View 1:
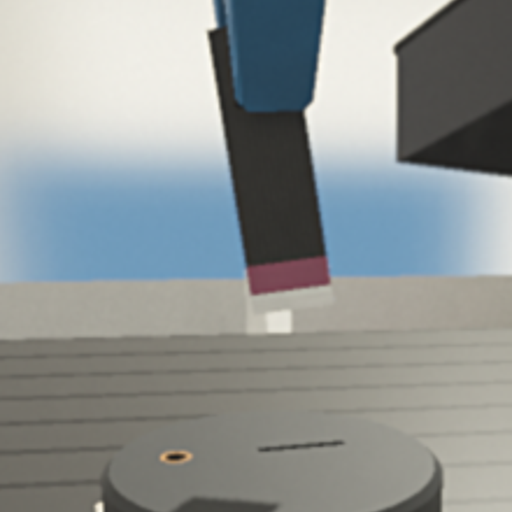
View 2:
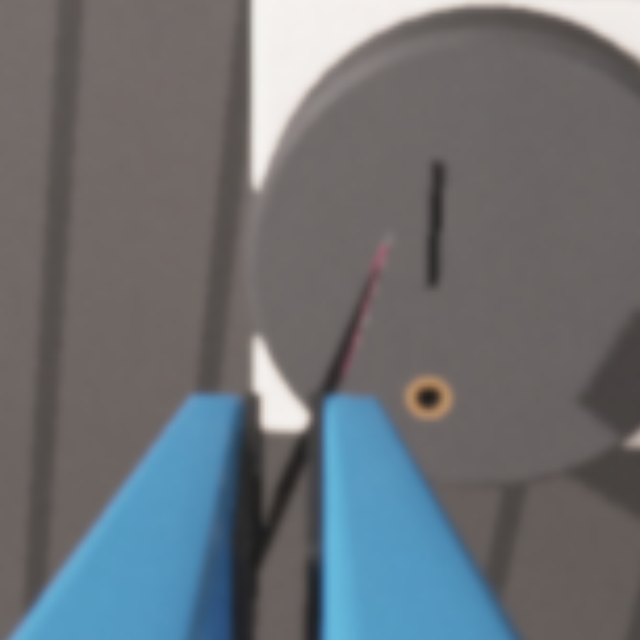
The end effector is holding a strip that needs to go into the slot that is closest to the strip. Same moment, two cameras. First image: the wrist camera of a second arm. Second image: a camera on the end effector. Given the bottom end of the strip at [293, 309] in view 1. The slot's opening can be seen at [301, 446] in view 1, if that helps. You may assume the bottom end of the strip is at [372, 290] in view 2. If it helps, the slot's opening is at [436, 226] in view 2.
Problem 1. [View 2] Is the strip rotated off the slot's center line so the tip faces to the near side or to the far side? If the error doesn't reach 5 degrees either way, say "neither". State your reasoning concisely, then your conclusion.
Tip at [372, 290]
50 mm back along its center line: [275, 513]
If it were straight, that would be at [343, 468]
The difference has a component of 56.8 px to the far side
At about 8.94 px/mm, that's 56.8 / 8.94 = 6.4 mm
Its back end leans asin(6.4 / 50) = 7° that way, so its tip points to the near side
Answer: near side
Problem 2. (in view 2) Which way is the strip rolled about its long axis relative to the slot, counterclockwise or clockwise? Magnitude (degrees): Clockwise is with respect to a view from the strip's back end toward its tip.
clockwise, 15 degrees
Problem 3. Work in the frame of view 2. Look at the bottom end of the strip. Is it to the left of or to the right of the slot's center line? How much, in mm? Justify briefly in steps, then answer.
Tip at [372, 290], slot at [436, 226]
Gap along the axis ≈ 27.9 mm
Pushed straight in, it lands at [383, 222]
Its miss has a component of 53.1 px left
Scale that way ≈ 7.05 px/mm
Offset = 53.1 / 7.05 = 7.5 mm
Answer: left, 7.5 mm
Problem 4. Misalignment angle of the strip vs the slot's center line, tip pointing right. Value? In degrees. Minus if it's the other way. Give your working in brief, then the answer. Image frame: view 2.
Tip at [372, 290]
50 mm back along its center line: [275, 513]
If it were straight, that would be at [343, 468]
The difference has a component of 63.8 px left
At about 10.03 px/mm, that's 63.8 / 10.03 = 6.4 mm
Its back end leans asin(6.4 / 50) = 7° that way, so its tip points right
Answer: 7
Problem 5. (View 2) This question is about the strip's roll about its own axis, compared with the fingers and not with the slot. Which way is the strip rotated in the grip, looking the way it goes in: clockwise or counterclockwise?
clockwise
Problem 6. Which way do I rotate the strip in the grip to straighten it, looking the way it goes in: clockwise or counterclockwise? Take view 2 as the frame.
counterclockwise
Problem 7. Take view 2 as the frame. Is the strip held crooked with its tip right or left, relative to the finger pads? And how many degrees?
right, 13 degrees
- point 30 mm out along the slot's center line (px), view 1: [299, 307]
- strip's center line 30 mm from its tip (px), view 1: [270, 163]
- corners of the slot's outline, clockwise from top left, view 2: [432, 162], [445, 163], [439, 288], [427, 287]
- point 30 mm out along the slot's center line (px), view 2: [431, 302]
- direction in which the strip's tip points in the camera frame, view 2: [0.21, -0.54, 0.81]
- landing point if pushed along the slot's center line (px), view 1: [295, 434]
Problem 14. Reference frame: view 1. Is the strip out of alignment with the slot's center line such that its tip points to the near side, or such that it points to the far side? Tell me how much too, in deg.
near side, 6 degrees
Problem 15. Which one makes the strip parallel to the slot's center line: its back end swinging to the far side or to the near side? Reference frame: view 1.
near side
